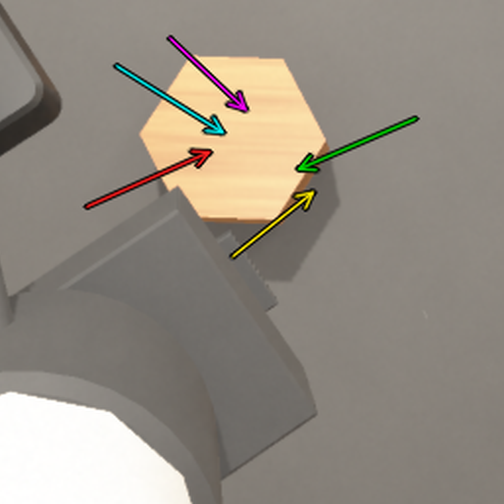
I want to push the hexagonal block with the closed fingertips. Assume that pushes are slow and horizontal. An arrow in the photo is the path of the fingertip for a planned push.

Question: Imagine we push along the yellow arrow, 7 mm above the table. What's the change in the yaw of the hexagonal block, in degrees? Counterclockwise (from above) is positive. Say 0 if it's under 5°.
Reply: 21
